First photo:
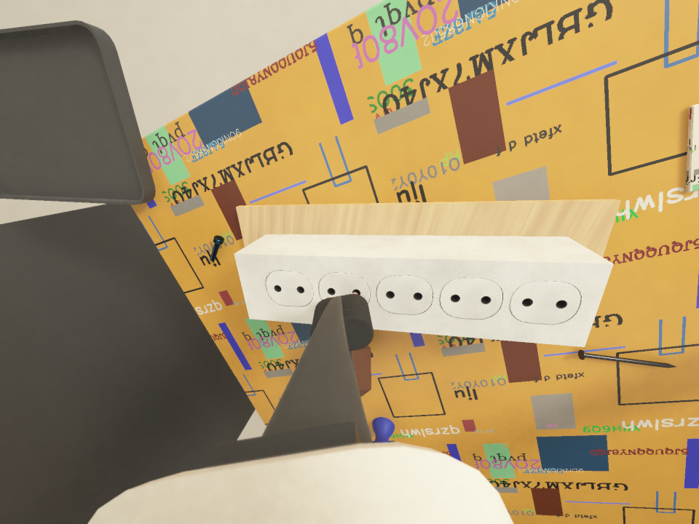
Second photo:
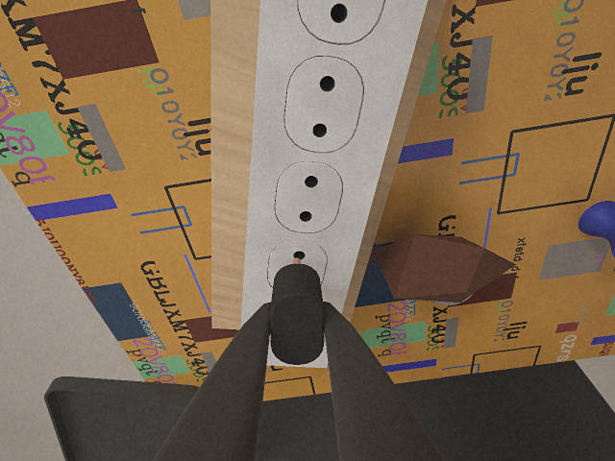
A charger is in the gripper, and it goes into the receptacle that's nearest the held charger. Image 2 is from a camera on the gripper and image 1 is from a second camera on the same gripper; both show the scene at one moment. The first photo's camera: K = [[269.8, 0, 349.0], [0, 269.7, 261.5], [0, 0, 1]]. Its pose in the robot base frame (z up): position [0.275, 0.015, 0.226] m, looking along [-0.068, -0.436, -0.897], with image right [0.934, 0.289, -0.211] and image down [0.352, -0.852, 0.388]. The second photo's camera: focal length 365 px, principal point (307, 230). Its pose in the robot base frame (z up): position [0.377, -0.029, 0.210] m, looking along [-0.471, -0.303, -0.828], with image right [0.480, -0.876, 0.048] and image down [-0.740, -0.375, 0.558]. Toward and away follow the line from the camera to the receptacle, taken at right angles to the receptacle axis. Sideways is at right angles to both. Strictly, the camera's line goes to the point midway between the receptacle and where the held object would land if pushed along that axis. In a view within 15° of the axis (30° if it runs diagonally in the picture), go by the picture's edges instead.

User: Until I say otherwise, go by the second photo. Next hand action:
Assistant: Tilt the charger's tail end 14° away from the viewer, pivoting on its leading end. Roll it 7° clockwise, as seen from its tail end. Then guide it straight in.
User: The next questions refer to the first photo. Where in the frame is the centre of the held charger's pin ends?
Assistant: (341, 297)
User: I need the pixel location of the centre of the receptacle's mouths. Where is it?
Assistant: (343, 292)
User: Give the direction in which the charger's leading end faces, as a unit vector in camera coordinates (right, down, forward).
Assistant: [-0.03, -0.34, 0.94]
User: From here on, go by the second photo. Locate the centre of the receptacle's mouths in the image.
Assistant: (296, 269)
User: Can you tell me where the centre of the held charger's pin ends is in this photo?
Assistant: (296, 277)
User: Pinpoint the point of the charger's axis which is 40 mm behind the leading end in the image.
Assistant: (297, 321)
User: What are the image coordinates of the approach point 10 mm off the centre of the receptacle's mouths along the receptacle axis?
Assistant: (297, 281)
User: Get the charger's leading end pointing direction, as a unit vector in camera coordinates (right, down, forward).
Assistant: [-0.03, -0.34, 0.94]
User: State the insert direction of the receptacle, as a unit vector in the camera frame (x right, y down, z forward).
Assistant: [-0.05, -0.56, 0.83]
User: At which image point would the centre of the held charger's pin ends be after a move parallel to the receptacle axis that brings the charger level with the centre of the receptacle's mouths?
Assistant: (296, 268)
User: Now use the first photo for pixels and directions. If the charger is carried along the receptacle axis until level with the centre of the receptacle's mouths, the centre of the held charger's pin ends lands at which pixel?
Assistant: (344, 292)
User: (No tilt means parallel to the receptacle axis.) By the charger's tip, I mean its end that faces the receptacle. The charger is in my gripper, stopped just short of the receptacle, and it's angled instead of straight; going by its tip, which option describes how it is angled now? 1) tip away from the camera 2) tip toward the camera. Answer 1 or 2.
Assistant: 1
